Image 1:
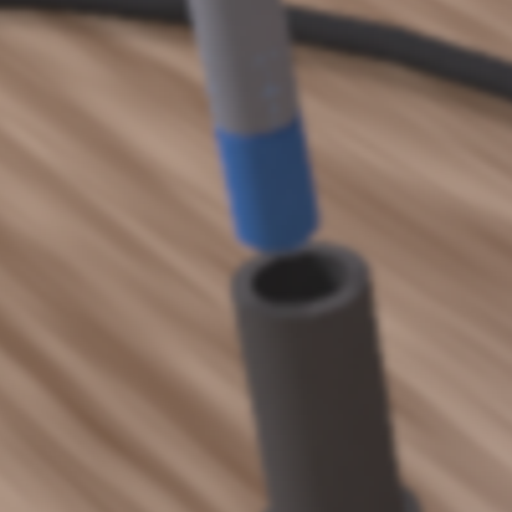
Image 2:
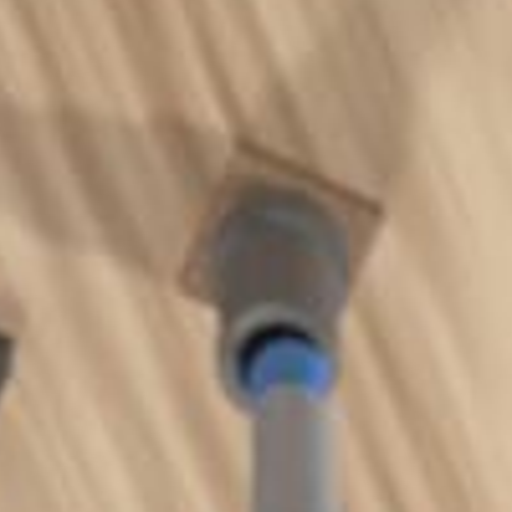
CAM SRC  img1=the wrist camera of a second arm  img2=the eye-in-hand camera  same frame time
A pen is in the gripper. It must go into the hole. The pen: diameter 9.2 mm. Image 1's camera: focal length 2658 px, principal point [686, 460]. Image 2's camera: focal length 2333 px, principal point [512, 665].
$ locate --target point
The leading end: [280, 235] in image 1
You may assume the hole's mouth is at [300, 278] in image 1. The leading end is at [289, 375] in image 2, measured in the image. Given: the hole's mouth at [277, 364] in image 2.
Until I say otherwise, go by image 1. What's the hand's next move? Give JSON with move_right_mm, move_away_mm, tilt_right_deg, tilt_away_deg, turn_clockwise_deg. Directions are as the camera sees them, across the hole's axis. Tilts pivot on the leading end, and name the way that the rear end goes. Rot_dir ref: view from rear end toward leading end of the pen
{"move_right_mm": 1.4, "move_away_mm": 1.0, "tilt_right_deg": 1, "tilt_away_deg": -1, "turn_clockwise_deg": 0}
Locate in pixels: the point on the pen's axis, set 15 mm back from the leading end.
[256, 112]
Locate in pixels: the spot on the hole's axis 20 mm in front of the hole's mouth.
[273, 116]
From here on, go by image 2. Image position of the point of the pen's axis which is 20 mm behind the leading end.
[291, 438]
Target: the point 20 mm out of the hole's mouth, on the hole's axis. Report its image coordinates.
[276, 422]
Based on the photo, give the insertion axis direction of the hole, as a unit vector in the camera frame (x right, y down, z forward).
[-0.08, -0.45, 0.89]
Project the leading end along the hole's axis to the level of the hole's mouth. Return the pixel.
[289, 357]
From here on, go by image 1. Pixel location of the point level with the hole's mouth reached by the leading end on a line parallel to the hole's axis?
[288, 284]
